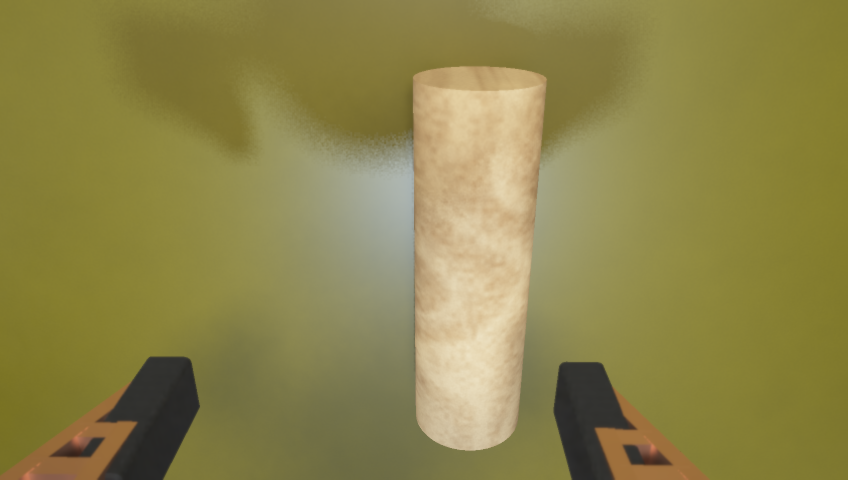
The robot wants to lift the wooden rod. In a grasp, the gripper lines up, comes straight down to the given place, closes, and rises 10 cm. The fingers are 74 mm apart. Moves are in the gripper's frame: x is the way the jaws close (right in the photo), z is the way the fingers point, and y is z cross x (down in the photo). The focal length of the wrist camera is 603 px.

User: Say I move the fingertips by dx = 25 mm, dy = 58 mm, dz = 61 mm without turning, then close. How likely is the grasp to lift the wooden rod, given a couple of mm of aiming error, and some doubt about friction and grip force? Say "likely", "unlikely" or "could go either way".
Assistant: could go either way
